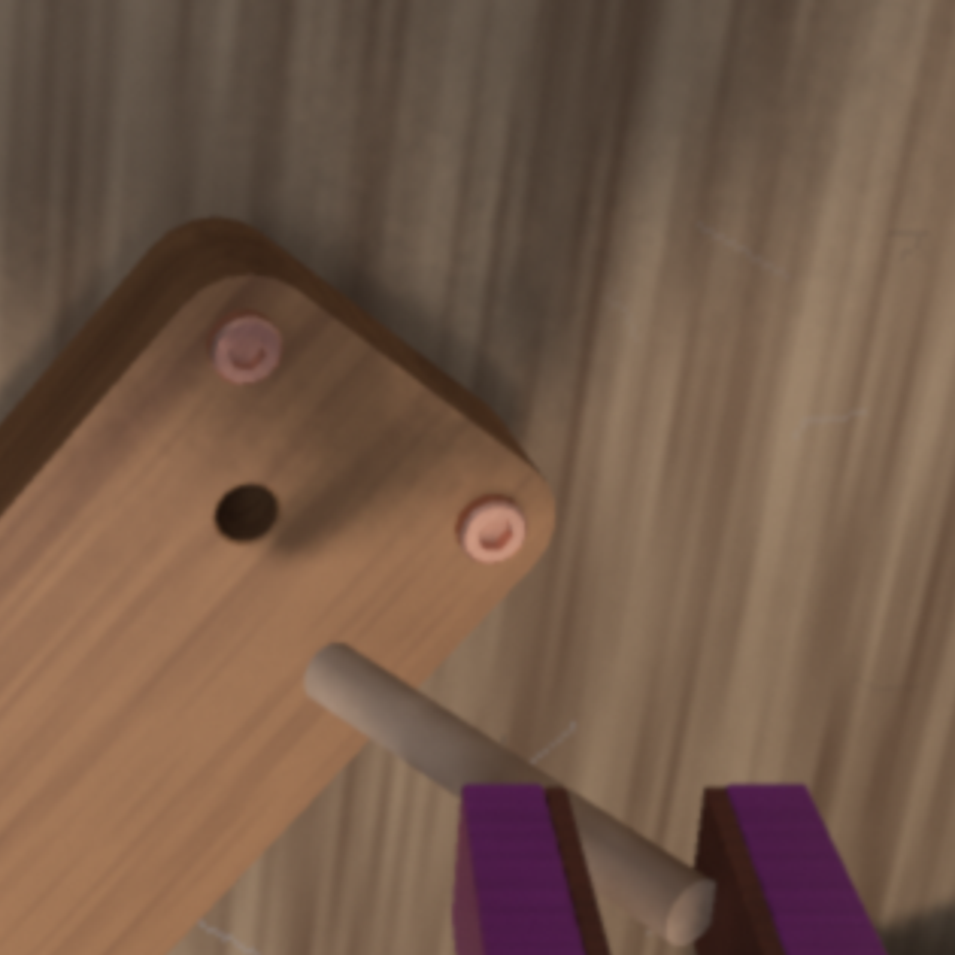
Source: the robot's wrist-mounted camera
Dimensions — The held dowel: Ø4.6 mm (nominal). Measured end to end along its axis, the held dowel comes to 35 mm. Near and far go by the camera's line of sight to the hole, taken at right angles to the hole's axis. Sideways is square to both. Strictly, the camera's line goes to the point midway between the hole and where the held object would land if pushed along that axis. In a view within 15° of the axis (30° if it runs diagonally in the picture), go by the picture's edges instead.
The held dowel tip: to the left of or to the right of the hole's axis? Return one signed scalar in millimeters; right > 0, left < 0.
0.2
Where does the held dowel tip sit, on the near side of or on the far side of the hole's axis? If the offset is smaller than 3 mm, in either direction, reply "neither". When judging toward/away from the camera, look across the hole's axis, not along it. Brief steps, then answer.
Tip at (329, 671), hole at (247, 514)
Gap along the axis ≈ 14.4 mm
Pushed straight in, it lands at (280, 573)
Its miss has a component of 67.2 px to the far side
Scale that way ≈ 11.33 px/mm
Offset = 67.2 / 11.33 = 5.9 mm
Answer: Far side
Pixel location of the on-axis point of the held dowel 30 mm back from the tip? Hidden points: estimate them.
(632, 872)
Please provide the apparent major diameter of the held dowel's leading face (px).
64 px
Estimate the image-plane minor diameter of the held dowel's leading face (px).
42 px
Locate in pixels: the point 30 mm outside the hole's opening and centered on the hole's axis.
(355, 730)
